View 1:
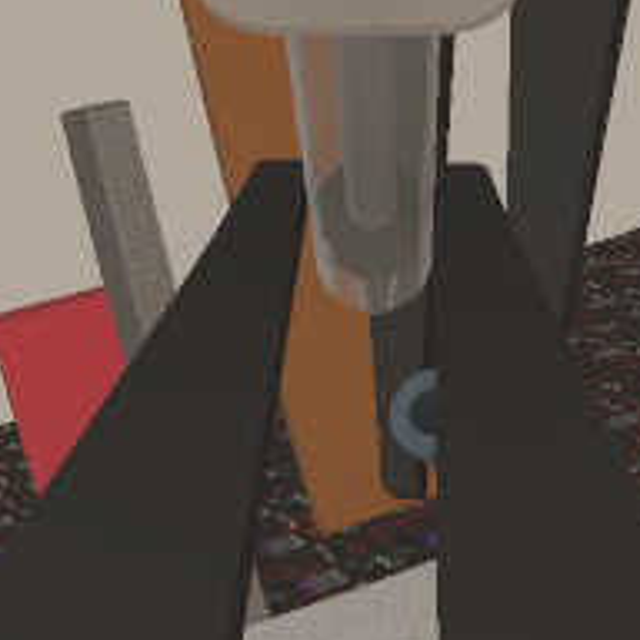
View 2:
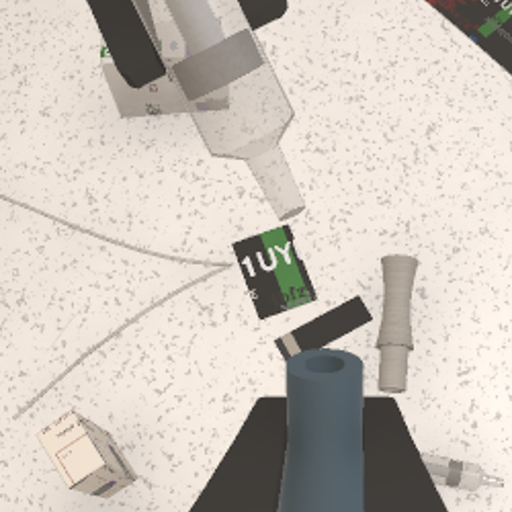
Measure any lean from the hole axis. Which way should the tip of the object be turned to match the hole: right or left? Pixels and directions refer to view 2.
Left
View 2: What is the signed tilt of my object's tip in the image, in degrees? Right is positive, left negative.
25°
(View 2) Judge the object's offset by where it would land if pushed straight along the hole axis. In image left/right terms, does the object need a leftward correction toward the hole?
No
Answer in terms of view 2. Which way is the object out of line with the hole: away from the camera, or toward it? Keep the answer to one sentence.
It is out of line toward the camera.
